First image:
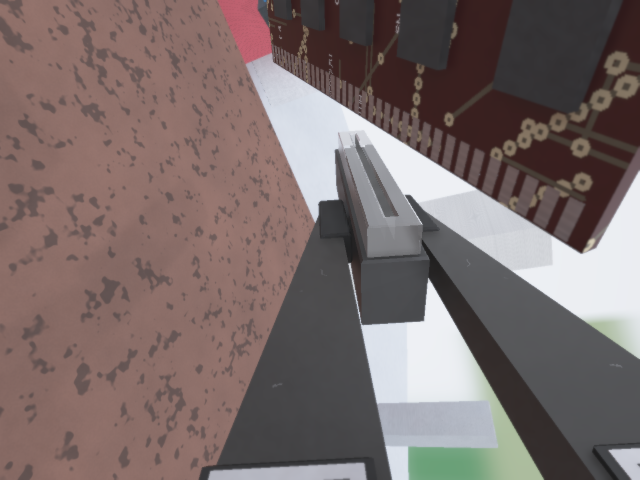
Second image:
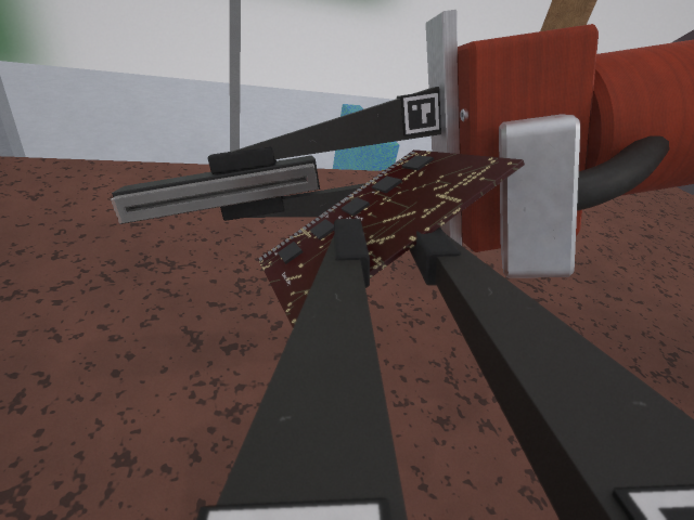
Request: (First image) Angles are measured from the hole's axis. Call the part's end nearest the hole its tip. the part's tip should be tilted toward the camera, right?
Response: yes
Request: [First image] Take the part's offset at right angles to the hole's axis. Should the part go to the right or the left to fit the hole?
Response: It should go to the right.
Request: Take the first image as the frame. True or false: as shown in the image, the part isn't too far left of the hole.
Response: False
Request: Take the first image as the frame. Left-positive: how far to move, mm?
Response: -2 mm
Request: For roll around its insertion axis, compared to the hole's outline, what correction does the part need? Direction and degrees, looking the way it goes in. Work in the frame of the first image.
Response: Clockwise 23°
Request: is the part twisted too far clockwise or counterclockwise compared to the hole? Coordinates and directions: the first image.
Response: counterclockwise
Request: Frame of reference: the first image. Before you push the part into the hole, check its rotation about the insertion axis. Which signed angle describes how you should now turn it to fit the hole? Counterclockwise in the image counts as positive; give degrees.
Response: -23°
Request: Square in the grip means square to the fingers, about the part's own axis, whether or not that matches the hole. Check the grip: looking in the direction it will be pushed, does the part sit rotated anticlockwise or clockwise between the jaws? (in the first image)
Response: It sits rotated anticlockwise between the jaws.
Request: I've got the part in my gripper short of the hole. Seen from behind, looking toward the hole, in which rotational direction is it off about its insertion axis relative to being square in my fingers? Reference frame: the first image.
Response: Counter-clockwise
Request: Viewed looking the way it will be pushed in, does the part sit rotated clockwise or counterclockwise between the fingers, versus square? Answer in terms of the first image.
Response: counterclockwise
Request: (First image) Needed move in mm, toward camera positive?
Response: -47 mm
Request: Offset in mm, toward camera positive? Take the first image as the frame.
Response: 47 mm
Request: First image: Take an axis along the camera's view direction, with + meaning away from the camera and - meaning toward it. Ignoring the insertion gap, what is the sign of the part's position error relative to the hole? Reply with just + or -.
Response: -
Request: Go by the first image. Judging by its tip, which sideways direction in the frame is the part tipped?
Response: Left
